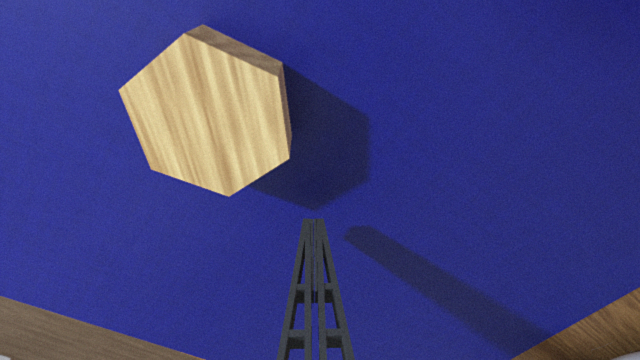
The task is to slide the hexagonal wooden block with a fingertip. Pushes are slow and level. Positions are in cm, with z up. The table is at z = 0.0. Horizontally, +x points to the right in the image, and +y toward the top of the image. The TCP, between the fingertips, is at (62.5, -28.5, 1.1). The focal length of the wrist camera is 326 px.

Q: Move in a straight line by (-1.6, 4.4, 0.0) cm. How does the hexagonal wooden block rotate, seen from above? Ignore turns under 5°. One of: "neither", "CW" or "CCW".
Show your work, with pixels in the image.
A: The push goes from (313, 226) to (262, 124).
In the image, it goes mostly up.
The center of mass is at (216, 115).
The push's line passes right of the center of mass.
Pushing up, right of the center of mass, turns it counterclockwise.
Answer: CCW
